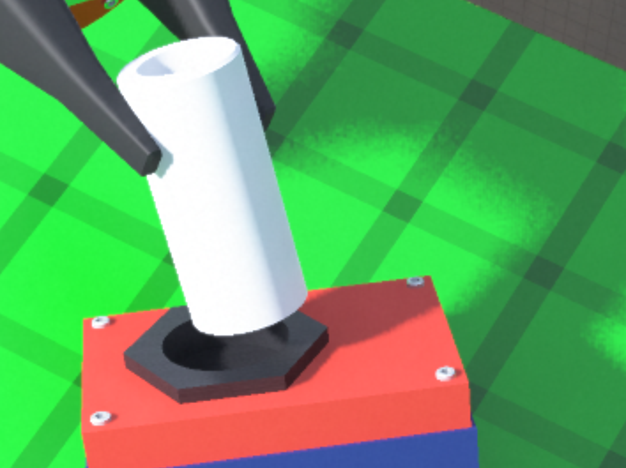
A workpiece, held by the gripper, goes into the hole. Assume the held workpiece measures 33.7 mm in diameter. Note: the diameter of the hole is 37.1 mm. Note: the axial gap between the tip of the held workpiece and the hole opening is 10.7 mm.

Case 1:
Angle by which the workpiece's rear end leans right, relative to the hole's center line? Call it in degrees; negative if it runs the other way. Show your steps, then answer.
Tip at x=250, y=305
50 mm back along its center line: x=201, y=140
If it were straight, that would be at x=228, y=138
The difference has a component of 26.9 px left
At about 3.72 px/mm, that's 26.9 / 3.72 = 7.2 mm
Its rear end leans asin(7.2 / 50) = 8° that way, so its tip points right
Answer: -8
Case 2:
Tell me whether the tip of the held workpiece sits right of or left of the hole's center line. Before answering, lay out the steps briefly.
Tip at x=250, y=305, hole at x=225, y=339
Gap along the axis ≈ 10.7 mm
Pushed straight in, it lands at x=254, y=339
Its miss has a component of 28.9 px right
Scale that way ≈ 3.47 px/mm
Offset = 28.9 / 3.47 = 8.3 mm
Answer: right
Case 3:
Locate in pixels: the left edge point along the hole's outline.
x=161, y=347
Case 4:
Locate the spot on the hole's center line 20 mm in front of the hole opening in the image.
x=216, y=276
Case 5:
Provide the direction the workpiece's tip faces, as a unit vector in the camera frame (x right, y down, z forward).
[0.22, 0.80, 0.55]
